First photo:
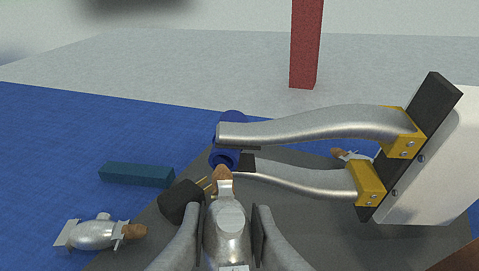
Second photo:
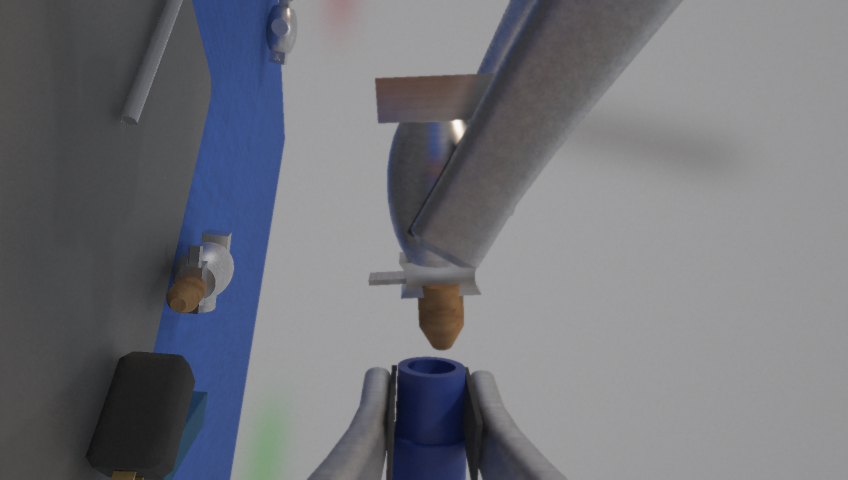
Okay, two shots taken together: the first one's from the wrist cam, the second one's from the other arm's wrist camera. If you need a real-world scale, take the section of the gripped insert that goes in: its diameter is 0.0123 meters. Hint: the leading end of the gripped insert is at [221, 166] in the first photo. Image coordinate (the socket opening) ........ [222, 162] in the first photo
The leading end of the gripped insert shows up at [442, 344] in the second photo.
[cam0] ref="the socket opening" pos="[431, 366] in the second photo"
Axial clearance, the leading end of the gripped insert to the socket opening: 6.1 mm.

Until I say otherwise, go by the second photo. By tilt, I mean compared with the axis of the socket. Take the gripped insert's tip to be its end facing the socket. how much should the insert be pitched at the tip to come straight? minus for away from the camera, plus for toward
+16°
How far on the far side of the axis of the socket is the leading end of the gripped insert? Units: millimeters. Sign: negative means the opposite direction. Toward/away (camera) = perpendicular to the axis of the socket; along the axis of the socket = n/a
0.2
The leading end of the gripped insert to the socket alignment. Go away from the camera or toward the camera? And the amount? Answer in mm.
Toward, 0.2 mm
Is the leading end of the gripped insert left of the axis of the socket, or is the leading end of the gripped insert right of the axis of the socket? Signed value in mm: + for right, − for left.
2.7
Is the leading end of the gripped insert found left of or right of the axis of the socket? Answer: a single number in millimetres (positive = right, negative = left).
2.7
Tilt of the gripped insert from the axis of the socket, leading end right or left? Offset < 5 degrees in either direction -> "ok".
ok
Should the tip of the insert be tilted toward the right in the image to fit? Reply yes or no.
no
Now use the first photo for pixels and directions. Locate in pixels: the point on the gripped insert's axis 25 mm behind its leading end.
[224, 204]
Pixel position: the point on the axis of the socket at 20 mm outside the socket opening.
[216, 187]
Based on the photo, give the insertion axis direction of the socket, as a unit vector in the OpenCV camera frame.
[0.15, -0.63, 0.76]
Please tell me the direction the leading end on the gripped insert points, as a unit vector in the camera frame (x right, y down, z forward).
[-0.12, -0.72, 0.68]
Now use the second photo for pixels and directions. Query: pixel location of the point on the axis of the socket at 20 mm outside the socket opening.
[434, 294]
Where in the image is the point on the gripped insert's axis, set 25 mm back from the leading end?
[439, 260]
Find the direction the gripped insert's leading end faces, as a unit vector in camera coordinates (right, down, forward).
[0.04, 0.95, 0.32]
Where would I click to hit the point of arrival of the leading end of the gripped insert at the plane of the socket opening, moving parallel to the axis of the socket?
[441, 366]
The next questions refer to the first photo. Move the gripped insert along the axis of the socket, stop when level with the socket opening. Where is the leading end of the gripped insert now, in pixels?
[223, 159]
